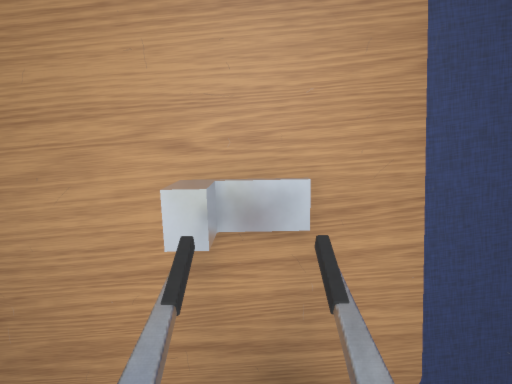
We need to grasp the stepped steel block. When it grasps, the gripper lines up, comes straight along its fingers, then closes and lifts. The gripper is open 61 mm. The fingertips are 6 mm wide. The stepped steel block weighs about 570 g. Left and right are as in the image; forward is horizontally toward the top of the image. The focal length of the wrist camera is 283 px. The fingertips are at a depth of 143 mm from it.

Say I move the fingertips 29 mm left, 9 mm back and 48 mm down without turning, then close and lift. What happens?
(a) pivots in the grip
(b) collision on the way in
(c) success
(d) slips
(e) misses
c

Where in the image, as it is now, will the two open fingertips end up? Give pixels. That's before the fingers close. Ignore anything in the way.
(167, 230) and (257, 229)

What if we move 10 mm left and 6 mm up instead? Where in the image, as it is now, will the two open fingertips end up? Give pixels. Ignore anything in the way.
(170, 246) and (296, 245)

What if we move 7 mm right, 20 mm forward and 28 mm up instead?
(194, 217) and (348, 216)

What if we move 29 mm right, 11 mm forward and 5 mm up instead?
(251, 223) and (377, 222)

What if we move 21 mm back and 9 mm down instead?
(199, 272) and (310, 271)
